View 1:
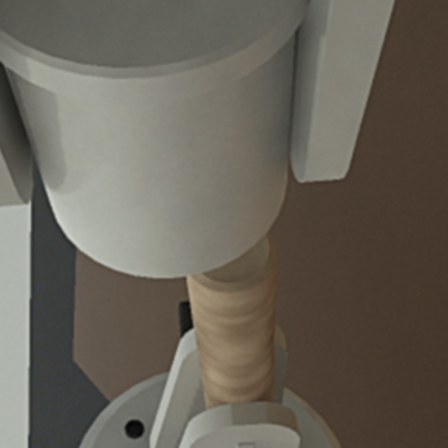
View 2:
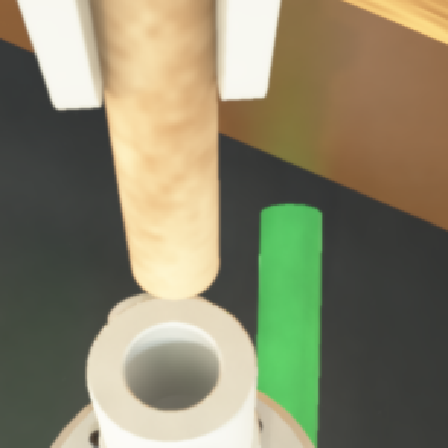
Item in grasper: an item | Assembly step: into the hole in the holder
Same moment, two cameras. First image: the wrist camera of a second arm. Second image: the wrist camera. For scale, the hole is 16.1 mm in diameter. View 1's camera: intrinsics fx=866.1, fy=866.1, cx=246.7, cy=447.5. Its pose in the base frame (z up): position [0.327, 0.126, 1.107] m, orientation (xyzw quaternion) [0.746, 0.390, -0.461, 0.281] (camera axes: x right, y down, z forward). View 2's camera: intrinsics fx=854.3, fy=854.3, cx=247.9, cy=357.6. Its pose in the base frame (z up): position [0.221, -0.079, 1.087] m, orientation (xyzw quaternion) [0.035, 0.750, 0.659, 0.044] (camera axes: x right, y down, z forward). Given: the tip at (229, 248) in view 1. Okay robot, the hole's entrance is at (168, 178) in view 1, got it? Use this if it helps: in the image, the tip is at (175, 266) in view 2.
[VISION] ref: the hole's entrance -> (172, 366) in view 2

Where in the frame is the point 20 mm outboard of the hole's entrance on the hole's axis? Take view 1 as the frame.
(180, 272)
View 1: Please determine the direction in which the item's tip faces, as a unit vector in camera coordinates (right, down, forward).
[-0.02, -0.37, -0.93]
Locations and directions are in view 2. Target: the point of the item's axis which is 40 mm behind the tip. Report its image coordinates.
(157, 54)
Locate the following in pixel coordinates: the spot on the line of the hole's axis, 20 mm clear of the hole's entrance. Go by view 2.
(164, 300)
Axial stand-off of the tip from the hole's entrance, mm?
18 mm
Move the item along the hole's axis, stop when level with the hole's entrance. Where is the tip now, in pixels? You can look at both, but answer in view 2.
(181, 328)
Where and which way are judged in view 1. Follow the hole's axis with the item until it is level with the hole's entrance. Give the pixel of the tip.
(226, 160)
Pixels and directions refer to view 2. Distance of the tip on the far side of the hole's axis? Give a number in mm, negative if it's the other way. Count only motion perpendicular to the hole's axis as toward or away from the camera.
7
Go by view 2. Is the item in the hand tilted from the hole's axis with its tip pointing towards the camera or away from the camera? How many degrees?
Towards, 0.8°
